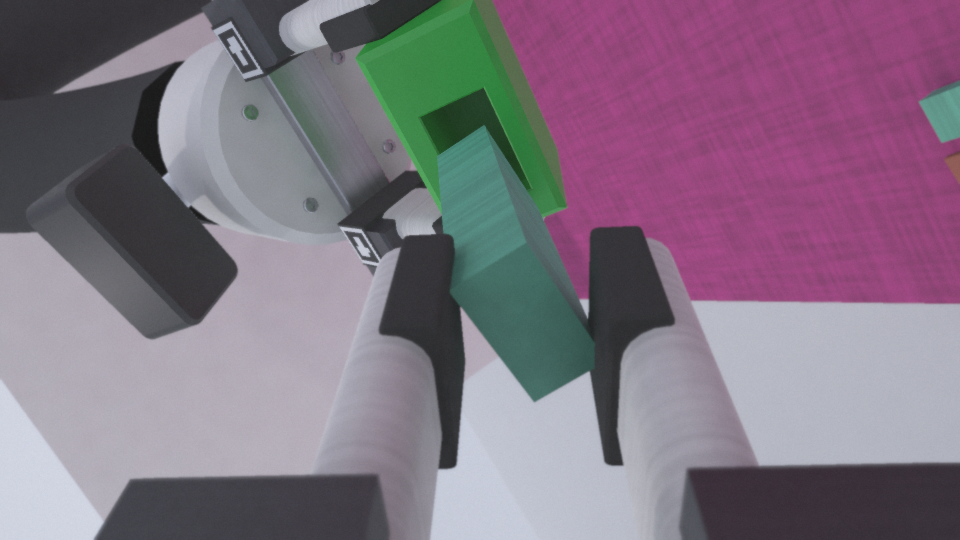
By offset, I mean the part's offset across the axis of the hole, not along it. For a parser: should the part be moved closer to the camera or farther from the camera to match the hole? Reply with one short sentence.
It should be moved closer to the camera.
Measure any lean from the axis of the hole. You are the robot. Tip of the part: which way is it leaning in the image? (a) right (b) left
b
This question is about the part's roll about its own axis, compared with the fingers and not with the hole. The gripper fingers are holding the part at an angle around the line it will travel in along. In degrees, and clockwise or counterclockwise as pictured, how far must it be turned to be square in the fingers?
29 degrees, clockwise
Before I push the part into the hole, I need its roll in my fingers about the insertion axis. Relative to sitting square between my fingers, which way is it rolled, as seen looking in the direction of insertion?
Counterclockwise
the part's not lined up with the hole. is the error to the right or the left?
to the right
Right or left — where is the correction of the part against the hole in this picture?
Left
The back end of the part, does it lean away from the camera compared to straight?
No
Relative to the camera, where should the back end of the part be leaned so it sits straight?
Away from the camera
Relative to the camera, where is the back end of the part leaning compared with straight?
Toward the camera
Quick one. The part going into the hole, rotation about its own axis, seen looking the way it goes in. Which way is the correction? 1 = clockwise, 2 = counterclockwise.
1
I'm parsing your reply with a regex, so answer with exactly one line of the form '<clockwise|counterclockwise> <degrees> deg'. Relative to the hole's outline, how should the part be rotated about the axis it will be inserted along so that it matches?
clockwise 7 deg
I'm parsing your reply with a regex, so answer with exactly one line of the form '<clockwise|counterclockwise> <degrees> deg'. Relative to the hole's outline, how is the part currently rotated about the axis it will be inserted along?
counterclockwise 7 deg
